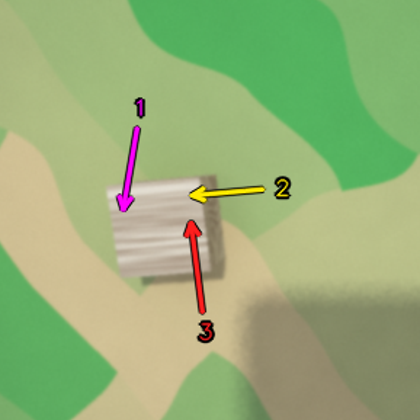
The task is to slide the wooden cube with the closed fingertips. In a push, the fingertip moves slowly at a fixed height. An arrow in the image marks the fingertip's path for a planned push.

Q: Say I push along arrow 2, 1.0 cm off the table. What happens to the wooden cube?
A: It slides, and turns counterclockwise by about 35° (seen from above).
